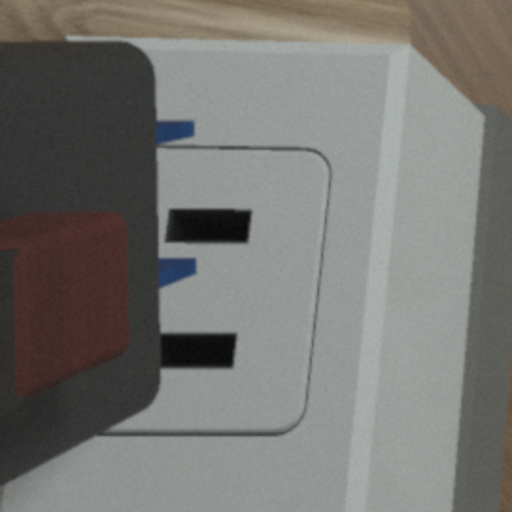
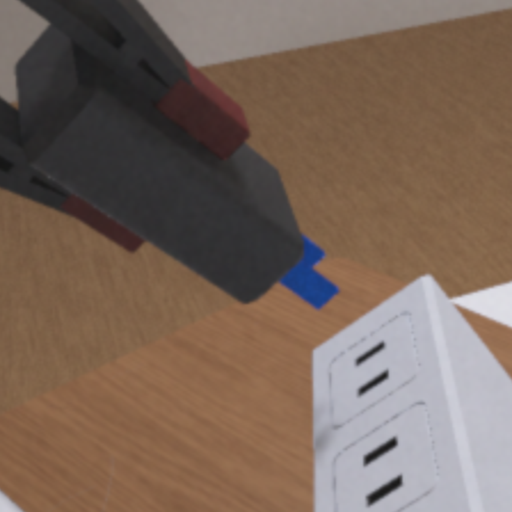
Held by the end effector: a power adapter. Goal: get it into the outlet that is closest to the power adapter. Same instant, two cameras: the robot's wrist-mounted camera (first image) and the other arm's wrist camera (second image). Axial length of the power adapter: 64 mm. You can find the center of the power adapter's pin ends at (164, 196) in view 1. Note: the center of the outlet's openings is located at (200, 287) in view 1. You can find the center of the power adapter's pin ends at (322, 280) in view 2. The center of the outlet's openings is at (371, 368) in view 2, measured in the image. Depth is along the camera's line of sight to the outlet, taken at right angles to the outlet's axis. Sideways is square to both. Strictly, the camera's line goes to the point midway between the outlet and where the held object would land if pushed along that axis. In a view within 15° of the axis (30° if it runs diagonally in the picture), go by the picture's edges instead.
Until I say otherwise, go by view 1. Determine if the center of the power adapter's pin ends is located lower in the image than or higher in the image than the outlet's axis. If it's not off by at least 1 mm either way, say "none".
Higher
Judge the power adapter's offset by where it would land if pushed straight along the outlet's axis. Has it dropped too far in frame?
No
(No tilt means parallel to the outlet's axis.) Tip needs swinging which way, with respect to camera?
Away from the camera.
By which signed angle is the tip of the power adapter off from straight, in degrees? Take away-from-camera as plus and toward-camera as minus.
-2°
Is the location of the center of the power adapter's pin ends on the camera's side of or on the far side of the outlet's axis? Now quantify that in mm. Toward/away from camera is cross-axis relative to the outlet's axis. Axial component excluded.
Camera's side, 1.0 mm
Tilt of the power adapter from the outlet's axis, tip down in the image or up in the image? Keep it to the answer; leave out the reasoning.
Up
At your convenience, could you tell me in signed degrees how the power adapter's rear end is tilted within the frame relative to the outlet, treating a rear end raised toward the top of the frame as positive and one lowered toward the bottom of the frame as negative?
-17°
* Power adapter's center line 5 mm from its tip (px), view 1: (134, 205)
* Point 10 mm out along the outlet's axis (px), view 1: (163, 280)
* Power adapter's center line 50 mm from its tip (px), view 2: (119, 129)
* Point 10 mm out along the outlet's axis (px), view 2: (342, 336)
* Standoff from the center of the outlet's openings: 20.0 mm
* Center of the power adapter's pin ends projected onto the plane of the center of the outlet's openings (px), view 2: (379, 346)
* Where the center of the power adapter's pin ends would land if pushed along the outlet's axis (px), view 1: (237, 221)
